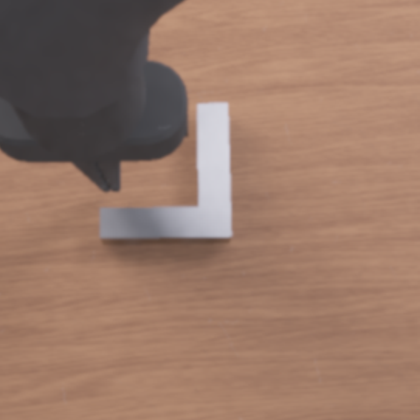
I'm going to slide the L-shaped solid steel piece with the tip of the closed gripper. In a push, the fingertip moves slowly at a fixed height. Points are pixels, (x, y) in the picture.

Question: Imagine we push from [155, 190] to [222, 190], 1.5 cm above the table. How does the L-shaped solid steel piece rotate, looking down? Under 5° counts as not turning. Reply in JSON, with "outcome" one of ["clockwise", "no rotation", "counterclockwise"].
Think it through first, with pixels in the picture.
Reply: In the picture, it goes mostly right.
The center of mass is at [187, 194].
The push's line passes through the center of mass.
Pushing right, through the center of mass, slides it with almost no turn.
Answer: {"outcome": "no rotation"}
